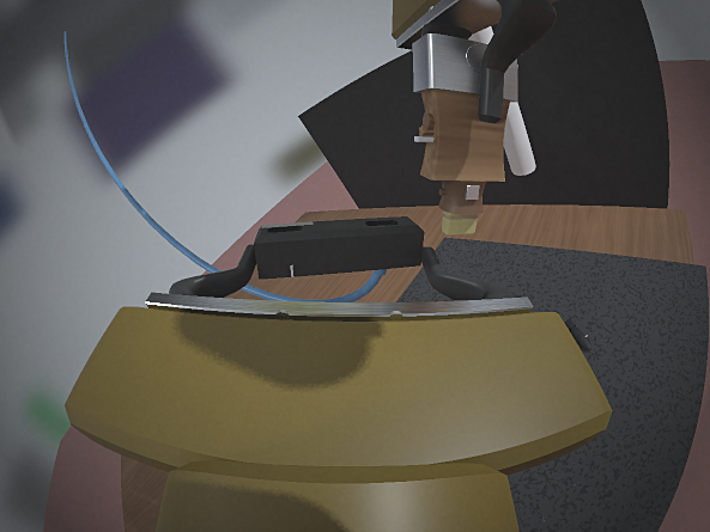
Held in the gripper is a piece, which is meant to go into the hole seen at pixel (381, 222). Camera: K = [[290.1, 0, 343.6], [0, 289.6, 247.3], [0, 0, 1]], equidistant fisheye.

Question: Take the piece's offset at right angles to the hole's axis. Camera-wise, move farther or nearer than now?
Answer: Farther
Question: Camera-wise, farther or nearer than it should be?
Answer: Nearer
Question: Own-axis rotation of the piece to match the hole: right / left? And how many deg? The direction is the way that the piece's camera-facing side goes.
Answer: 2° right
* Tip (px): (458, 231)
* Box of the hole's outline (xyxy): [364, 219, 399, 226]
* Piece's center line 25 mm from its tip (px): (464, 170)
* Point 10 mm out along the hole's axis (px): (382, 201)
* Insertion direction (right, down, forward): [0.01, 0.92, 0.40]
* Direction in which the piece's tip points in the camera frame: [0.02, 0.91, 0.40]
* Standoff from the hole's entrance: 2.3 mm
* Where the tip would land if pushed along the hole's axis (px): (457, 237)
